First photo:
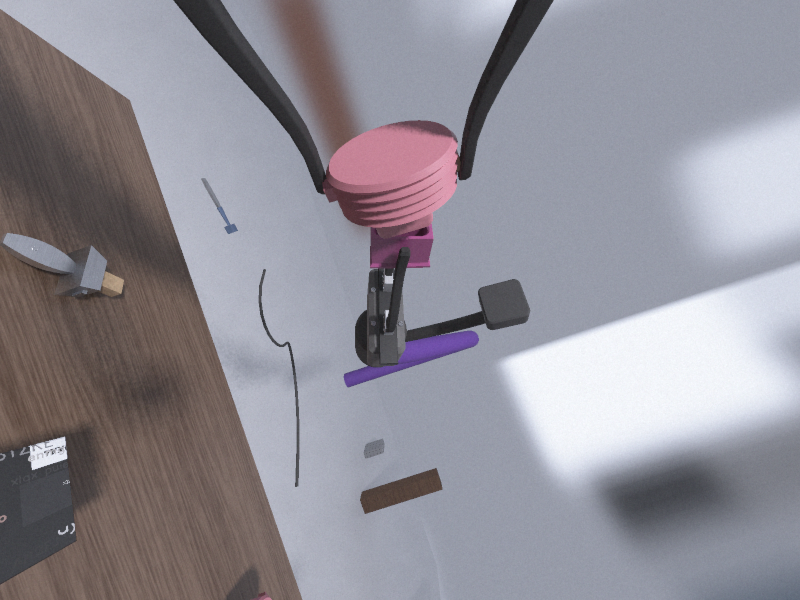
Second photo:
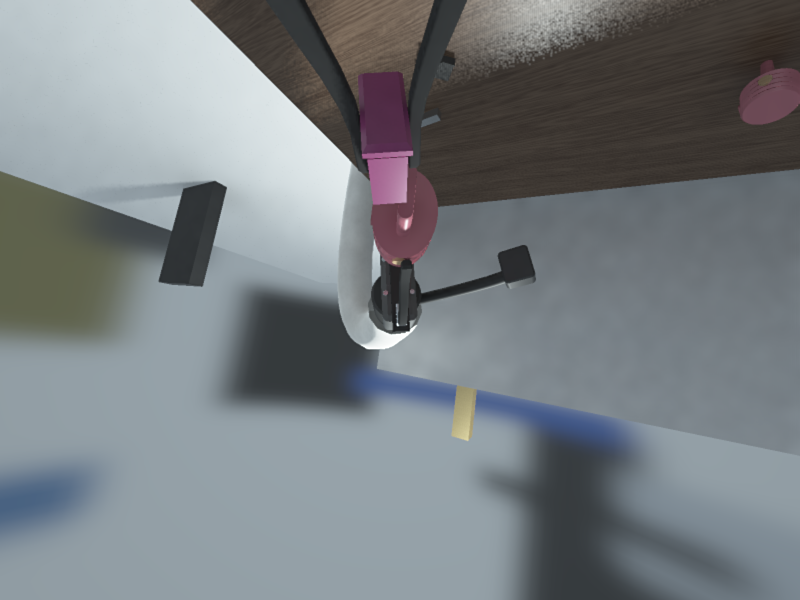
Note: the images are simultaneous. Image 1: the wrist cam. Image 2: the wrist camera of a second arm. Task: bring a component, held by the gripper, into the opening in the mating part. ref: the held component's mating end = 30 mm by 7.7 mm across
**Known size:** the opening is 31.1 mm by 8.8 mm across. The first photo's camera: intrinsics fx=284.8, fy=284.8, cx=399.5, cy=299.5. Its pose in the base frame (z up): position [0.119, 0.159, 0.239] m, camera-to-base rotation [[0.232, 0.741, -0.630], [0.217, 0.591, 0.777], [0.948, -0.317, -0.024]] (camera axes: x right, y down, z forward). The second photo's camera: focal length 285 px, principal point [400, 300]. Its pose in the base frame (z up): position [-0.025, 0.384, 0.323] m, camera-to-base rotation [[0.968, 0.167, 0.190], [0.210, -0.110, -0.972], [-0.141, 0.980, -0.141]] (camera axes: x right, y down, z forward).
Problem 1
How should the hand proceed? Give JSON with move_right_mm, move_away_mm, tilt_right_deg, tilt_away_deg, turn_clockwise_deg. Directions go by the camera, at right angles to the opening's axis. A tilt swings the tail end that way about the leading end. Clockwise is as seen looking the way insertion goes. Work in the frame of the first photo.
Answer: {"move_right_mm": -2.2, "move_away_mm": 9.5, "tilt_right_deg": 12, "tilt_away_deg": 0, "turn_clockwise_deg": 11}
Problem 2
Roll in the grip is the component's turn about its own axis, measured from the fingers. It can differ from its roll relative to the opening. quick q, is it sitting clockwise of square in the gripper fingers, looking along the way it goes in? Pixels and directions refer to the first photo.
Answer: no
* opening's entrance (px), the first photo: [401, 229]
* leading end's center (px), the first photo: [405, 227]
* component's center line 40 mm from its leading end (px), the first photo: [391, 160]
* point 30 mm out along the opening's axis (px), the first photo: [404, 187]
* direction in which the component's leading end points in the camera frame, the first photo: [0.16, 0.46, 0.87]
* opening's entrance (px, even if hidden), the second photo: [386, 171]
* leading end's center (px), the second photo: [407, 191]
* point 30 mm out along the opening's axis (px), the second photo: [389, 213]
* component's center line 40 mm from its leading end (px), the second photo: [403, 224]
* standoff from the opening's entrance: 12.5 mm
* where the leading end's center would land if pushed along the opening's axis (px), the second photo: [408, 171]
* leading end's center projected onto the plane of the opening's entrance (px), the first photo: [404, 242]
